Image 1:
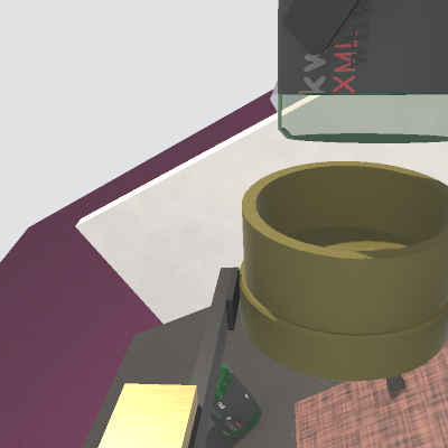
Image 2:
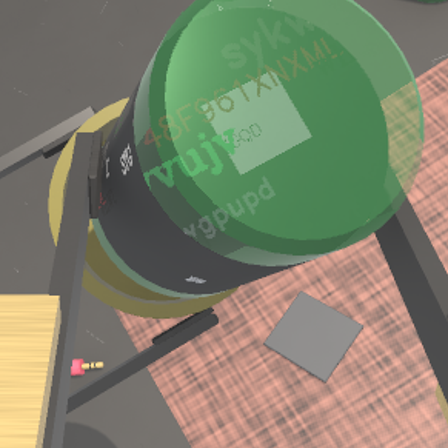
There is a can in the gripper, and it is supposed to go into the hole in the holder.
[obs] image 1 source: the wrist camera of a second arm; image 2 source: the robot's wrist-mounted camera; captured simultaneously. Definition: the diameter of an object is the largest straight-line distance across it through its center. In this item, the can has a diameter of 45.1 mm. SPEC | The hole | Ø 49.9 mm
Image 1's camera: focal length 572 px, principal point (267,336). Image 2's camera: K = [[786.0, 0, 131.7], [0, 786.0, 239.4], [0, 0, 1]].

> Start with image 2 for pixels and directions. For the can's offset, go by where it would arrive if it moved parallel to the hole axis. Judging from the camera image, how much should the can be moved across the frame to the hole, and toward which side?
5.1 mm toward the left
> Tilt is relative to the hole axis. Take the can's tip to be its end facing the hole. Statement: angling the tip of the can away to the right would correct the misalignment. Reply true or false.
true
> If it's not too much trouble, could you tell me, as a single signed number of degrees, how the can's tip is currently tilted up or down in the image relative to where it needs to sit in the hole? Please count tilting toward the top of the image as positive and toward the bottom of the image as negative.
-8°
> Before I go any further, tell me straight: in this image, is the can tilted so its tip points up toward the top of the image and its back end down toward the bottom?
No
